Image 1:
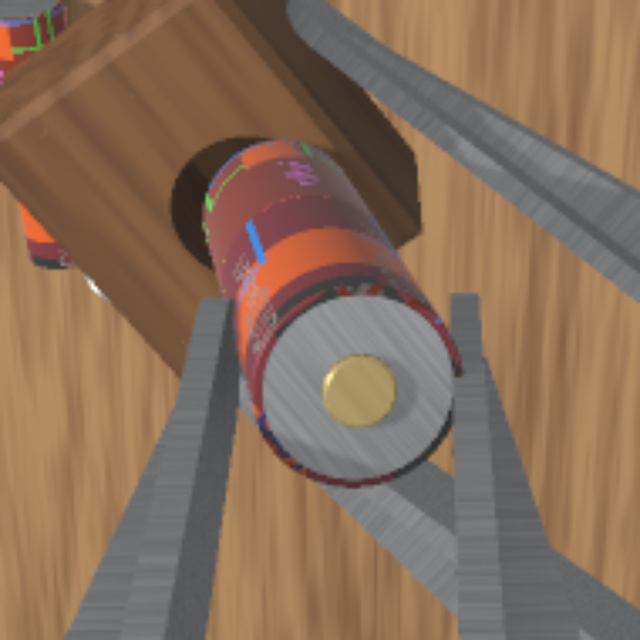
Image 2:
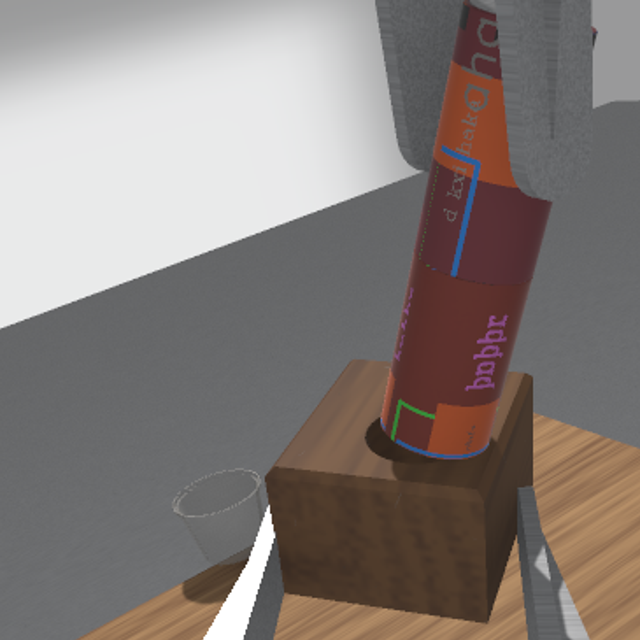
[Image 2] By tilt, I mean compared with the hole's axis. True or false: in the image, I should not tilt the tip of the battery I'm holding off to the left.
True
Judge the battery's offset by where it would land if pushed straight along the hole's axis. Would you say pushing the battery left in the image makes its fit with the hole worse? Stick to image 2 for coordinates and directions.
No
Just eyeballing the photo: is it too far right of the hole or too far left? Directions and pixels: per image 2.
It's too far right.
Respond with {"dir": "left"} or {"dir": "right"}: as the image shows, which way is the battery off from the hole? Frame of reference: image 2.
{"dir": "right"}
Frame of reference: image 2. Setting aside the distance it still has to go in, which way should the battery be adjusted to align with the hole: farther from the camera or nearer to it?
Farther
